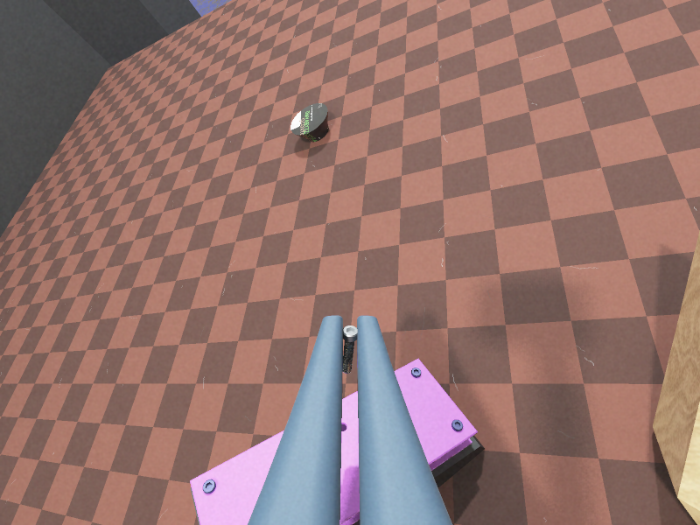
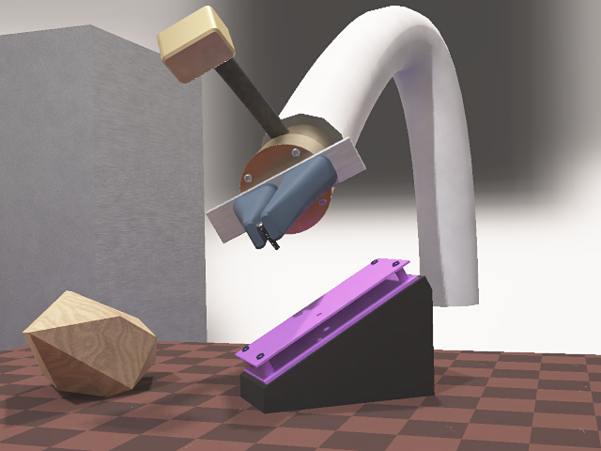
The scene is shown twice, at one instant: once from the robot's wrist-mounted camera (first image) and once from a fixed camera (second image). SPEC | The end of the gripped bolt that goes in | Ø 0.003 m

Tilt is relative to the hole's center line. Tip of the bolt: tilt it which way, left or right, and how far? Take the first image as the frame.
5° to the right

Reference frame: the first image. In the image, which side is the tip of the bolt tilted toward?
Left

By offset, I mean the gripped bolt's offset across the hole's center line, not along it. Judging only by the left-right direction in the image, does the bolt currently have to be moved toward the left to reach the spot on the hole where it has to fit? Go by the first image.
Yes

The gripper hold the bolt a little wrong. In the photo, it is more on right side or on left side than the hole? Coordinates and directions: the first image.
Right side

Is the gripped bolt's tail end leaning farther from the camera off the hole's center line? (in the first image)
Yes

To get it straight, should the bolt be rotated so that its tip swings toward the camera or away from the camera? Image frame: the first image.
Away from the camera
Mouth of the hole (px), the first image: [342, 426]
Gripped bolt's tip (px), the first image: [346, 370]
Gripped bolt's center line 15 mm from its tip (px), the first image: [350, 333]
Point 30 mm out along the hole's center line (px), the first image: [341, 387]
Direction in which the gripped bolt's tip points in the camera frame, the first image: [-0.07, 0.84, 0.54]
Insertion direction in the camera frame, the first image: [0.00, 0.73, 0.68]
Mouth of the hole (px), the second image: [318, 314]
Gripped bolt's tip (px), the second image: [277, 248]
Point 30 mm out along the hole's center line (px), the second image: [290, 264]
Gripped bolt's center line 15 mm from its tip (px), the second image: [260, 225]
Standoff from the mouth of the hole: 40.4 mm
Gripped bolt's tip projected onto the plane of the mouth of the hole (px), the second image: [315, 315]
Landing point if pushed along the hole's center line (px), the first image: [347, 426]

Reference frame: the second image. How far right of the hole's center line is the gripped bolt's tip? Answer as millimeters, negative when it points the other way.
-1.7

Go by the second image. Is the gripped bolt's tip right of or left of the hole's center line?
Left
